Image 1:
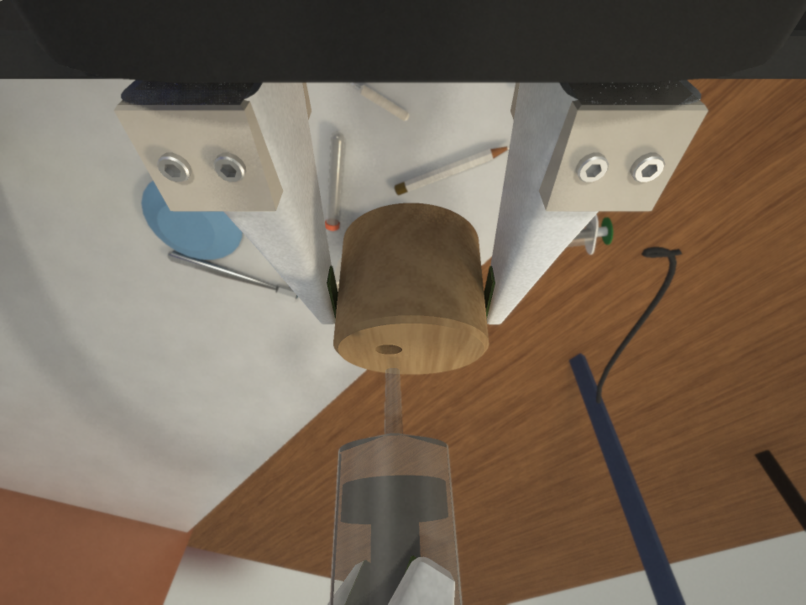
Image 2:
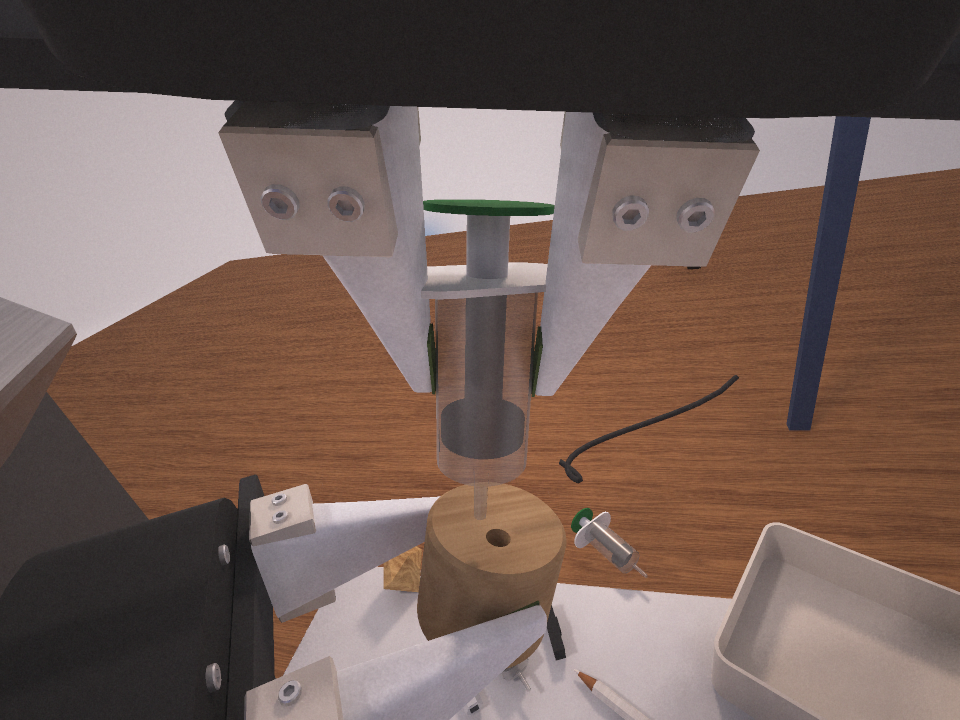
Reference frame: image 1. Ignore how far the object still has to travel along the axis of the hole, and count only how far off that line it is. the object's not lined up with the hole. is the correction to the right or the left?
to the left
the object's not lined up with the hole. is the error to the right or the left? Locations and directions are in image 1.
to the right
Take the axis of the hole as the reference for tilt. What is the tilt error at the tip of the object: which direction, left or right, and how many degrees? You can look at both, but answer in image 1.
Left, 2°
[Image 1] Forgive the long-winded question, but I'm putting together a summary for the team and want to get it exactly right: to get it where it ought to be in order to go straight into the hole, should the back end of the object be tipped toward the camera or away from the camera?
Away
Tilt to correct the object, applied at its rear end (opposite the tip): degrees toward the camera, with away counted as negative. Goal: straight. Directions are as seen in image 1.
-6°
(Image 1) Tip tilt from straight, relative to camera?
6° away from the camera.
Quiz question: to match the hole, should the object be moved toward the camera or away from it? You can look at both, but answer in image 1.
Away from it
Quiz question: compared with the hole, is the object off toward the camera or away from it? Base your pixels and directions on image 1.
Toward it
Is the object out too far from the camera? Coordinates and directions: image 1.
No
